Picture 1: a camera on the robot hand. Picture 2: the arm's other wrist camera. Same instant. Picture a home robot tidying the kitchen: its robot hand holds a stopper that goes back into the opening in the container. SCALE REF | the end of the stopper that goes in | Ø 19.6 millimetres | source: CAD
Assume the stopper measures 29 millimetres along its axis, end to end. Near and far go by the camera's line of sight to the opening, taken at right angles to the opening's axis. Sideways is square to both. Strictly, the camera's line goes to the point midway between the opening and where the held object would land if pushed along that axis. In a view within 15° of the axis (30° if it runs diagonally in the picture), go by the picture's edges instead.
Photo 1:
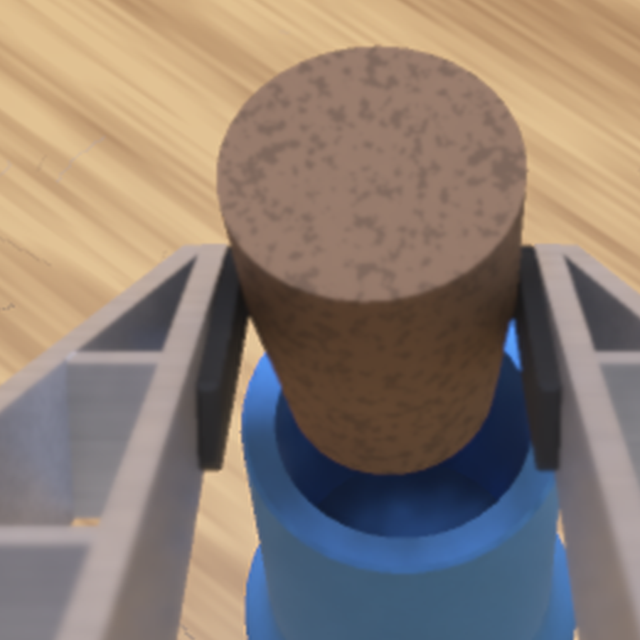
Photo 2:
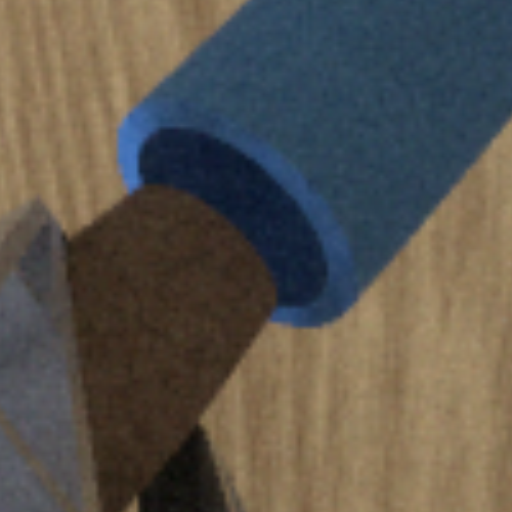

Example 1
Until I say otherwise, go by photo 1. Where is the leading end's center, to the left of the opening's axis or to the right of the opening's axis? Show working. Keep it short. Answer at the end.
Leading end at x=390, y=382, opening at x=403, y=419
Gap along the axis ≈ 3.5 mm
Pushed straight in, it lands at x=391, y=402
Its miss has a component of 11.2 px to the left
Scale that way ≈ 12.61 px/mm
Offset = 11.2 / 12.61 = 0.9 mm
Answer: left
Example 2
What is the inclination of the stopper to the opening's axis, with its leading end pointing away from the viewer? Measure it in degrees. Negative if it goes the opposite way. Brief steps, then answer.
If it were straight, the stopper would be seen about 28° from end-on
It's seen about 30° from end-on
Its tail end leans 30 - 28 = 2° away from the viewer, so its leading end points toward the viewer
Answer: -2
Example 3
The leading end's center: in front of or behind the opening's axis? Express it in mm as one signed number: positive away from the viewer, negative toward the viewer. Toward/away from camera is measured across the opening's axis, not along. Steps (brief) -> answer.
Photo 1: leading end at x=390, y=382, opening at x=403, y=419
Photo 2: leading end at x=201, y=254, opening at x=230, y=220
Let g be the gap along the axis, d the offset away from photo 1's camera, and s the offset to the right in photo 1
s ≈ -0.9 mm
In photo 1 it looks 2.9 mm out along the axis: 0.46 g + 0.89 d + 0.01 s = 2.9
In photo 2 it looks 3.9 mm out along the axis: 0.87 g + 0.46 d - 0.17 s = 3.9
Solving: g = 3.5 mm, d = 1.4 mm
Answer: 1.4
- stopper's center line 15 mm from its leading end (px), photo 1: x=381, y=279
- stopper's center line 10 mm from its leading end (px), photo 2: x=127, y=331
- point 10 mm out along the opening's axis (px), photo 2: x=157, y=293
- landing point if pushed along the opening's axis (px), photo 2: x=226, y=229
